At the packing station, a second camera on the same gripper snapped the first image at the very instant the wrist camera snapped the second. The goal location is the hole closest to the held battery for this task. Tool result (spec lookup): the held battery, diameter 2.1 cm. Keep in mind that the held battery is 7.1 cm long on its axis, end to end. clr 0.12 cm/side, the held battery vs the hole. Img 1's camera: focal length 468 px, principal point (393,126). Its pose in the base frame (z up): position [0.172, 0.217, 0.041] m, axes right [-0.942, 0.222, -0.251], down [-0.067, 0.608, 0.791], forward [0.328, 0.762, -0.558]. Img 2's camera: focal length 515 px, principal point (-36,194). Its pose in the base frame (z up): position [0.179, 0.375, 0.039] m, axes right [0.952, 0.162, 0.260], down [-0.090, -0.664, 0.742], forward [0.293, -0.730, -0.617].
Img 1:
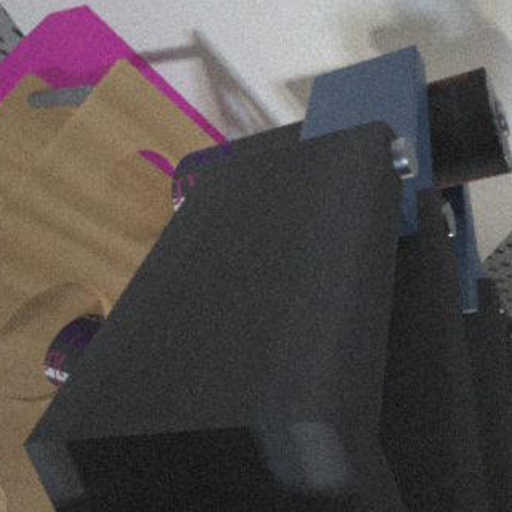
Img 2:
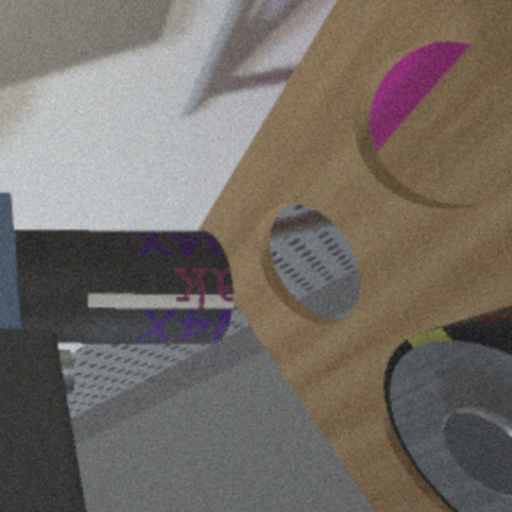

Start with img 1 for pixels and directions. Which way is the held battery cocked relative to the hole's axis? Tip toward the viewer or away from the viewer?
Toward
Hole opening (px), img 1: (148,195)
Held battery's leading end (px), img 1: (204,194)
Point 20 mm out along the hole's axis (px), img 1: (204,197)
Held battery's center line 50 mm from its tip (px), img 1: (402,143)
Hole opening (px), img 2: (303,262)
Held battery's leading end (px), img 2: (206,286)
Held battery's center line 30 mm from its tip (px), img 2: (46,285)
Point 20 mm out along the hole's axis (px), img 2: (211,286)
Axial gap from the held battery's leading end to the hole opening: 20.4 mm
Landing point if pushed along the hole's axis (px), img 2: (299,262)
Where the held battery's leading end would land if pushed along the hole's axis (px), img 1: (147,192)
